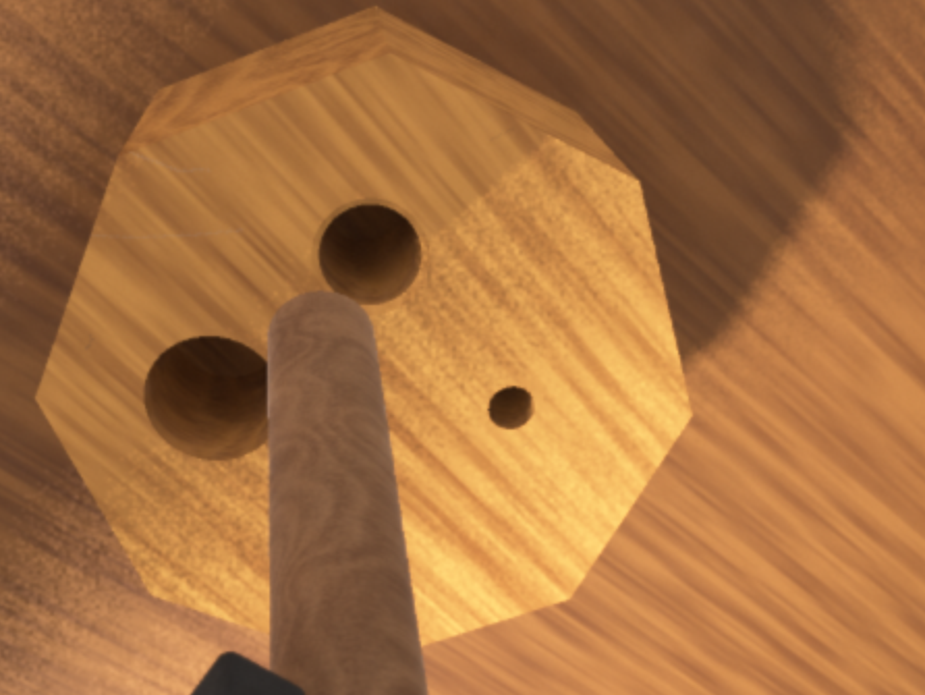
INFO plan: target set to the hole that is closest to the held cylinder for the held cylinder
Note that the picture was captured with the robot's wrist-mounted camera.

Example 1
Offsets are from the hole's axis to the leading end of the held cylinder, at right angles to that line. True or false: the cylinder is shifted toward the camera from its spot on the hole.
False

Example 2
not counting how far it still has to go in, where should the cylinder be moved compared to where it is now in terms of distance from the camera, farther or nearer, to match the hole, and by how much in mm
nearer, 6 mm

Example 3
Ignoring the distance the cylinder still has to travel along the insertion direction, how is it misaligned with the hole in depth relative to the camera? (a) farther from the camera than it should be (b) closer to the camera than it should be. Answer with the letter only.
a

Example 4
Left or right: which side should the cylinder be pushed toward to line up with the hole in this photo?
right

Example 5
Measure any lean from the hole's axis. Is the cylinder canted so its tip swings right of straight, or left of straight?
Left

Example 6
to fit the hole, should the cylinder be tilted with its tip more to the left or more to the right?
right

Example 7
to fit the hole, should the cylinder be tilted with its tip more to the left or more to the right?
right

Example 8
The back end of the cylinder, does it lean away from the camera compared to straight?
Yes

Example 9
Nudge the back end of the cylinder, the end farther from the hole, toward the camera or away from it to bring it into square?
Toward the camera

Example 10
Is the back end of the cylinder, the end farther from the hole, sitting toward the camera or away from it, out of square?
Away from it
